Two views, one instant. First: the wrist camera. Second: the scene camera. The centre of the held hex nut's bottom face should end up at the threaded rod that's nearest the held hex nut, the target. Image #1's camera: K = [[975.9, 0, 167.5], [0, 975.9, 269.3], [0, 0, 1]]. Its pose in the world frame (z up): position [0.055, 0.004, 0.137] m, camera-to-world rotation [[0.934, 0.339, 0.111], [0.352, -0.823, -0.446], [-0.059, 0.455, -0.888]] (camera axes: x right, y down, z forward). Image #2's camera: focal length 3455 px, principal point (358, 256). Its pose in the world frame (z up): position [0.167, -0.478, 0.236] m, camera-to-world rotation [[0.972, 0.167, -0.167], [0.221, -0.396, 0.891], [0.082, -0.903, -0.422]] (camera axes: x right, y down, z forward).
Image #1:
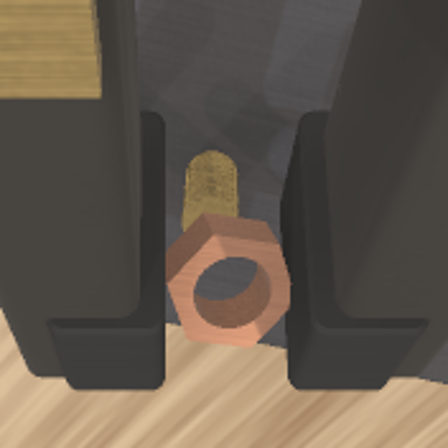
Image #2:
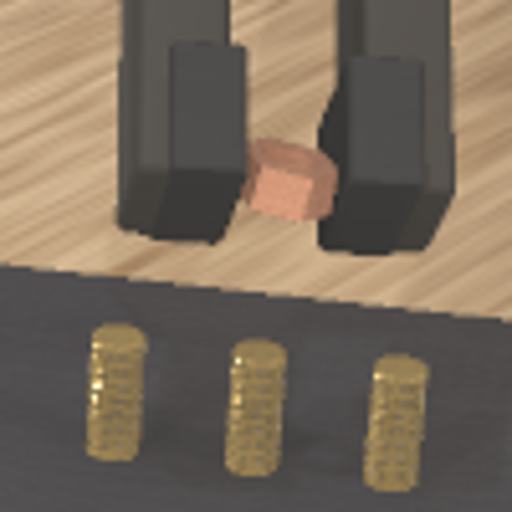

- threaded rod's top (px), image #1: (209, 223)
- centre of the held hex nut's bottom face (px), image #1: (220, 266)
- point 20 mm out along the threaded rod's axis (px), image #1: (206, 293)
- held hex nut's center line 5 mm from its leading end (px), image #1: (229, 285)
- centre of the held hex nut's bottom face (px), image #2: (278, 201)
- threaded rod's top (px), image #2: (259, 351)
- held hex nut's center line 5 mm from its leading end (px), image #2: (288, 169)
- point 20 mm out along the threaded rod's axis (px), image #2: (269, 224)
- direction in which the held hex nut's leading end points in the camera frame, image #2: [-0.28, 0.89, 0.35]
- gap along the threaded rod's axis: 21 mm
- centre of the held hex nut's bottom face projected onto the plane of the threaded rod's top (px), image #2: (267, 337)
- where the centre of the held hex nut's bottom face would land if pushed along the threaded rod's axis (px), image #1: (222, 194)

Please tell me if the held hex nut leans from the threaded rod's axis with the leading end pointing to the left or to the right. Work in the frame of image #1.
left

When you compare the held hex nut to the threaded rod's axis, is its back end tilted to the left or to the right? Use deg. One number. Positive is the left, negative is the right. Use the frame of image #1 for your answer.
-12

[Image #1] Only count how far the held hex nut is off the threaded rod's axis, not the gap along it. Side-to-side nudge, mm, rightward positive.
-2 mm

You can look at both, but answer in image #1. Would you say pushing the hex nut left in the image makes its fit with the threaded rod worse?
No

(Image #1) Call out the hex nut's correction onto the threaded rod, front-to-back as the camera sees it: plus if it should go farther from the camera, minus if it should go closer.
+4 mm
